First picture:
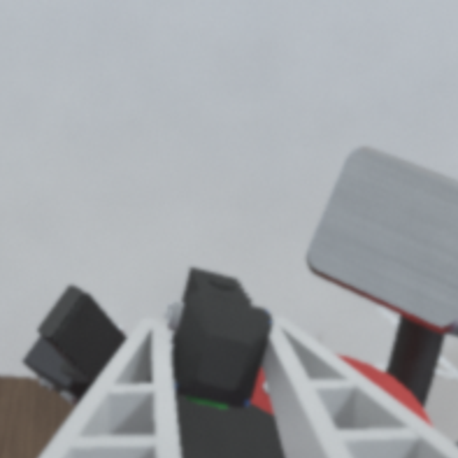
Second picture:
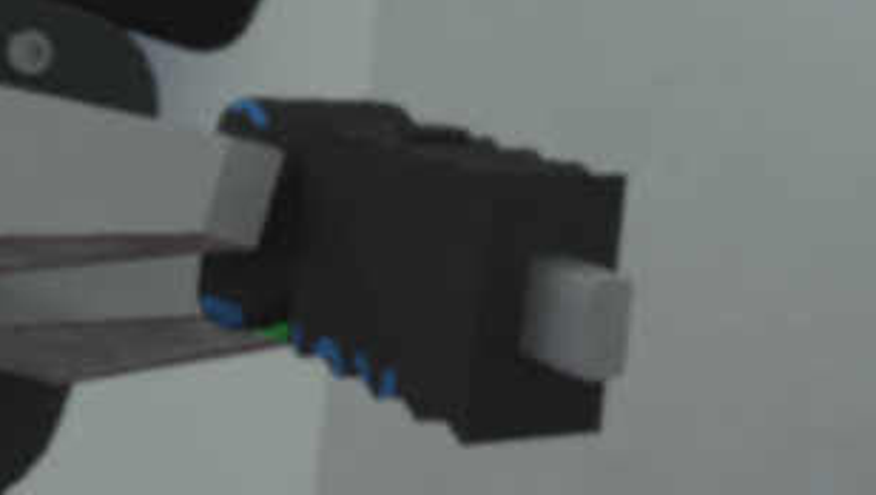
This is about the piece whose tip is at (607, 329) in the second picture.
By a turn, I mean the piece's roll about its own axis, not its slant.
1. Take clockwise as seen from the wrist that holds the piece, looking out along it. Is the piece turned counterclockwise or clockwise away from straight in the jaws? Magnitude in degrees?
15° clockwise
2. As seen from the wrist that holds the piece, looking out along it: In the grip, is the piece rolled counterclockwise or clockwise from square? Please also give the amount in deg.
15° clockwise
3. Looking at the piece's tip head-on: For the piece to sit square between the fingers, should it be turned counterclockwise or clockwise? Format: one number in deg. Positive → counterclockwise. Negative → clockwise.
-15
